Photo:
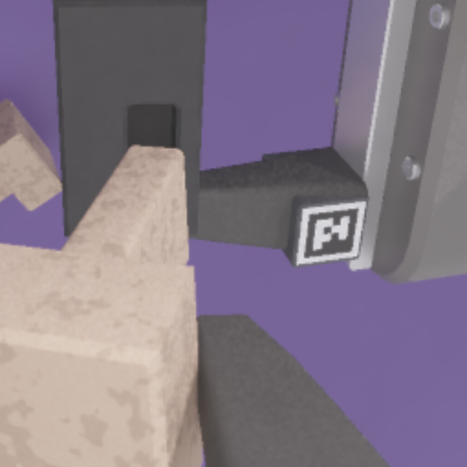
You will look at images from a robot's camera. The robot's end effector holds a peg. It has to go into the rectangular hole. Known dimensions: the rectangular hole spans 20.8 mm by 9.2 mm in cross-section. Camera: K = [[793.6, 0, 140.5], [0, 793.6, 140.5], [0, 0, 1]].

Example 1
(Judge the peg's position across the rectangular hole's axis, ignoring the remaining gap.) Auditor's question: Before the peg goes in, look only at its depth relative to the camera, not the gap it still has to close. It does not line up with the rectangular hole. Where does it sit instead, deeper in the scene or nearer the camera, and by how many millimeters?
Nearer the camera, 6.8 mm

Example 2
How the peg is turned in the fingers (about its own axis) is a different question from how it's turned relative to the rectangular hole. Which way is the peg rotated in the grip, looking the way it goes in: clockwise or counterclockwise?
counterclockwise

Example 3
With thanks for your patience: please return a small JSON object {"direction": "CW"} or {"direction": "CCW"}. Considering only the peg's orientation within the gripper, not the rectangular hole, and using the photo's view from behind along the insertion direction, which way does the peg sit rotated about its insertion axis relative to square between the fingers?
{"direction": "CCW"}

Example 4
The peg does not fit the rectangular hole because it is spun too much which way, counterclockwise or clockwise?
counterclockwise

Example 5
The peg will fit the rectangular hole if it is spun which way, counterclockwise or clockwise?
clockwise

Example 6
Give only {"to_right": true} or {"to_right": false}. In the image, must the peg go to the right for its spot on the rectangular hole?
{"to_right": false}

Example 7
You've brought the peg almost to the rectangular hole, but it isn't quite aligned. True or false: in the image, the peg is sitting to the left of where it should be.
False

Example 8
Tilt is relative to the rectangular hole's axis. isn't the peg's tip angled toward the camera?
no

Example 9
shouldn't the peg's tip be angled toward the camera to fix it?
yes

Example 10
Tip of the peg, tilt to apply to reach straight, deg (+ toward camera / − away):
1.8°

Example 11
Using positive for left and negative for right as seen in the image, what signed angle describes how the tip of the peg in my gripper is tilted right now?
-18.6°
